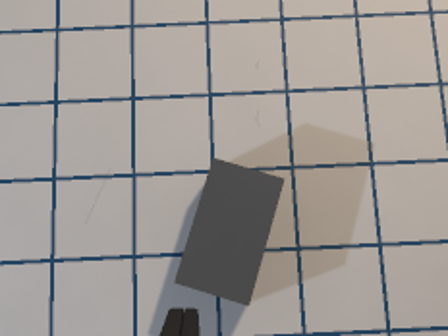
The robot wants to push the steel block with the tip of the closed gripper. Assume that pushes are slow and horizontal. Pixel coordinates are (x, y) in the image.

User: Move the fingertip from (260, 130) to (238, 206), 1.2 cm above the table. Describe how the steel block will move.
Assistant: It slides along with almost no turn.

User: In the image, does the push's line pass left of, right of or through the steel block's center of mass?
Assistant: Through it

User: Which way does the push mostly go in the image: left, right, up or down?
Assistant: down
